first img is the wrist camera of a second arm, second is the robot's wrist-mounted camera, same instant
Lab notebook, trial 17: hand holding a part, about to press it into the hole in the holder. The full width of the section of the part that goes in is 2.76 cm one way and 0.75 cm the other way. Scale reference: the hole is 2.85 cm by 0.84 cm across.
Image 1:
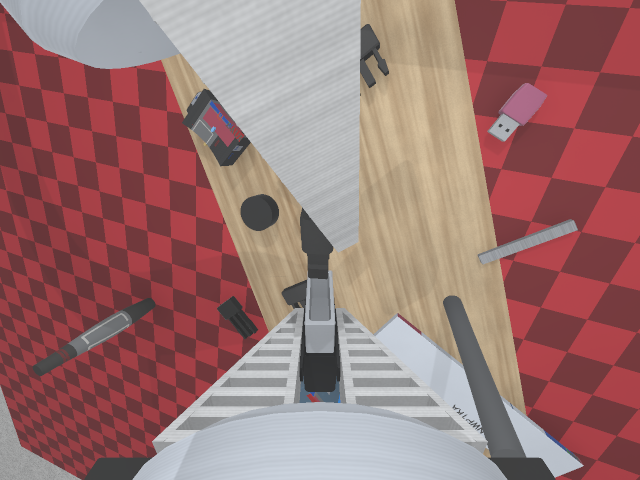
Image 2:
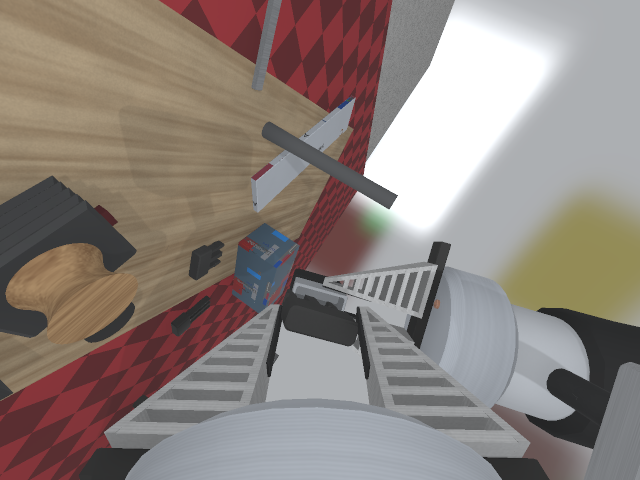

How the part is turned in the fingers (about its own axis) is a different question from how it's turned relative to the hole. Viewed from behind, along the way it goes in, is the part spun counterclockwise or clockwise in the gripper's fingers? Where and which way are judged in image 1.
clockwise

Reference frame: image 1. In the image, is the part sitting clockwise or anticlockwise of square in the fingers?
clockwise

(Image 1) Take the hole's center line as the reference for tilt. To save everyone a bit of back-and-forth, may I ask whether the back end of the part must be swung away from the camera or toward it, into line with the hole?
Away

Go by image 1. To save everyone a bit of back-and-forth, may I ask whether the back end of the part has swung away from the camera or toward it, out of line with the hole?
Toward

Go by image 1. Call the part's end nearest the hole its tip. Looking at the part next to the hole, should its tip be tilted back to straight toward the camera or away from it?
Its tip should be tilted back toward the camera.

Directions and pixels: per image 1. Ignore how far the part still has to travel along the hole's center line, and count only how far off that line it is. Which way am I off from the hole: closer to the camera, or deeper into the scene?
Deeper into the scene.

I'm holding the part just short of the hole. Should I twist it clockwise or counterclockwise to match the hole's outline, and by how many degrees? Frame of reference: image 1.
Counterclockwise, 5 degrees.

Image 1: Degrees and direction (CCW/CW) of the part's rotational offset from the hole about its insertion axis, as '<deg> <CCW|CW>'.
5 CW
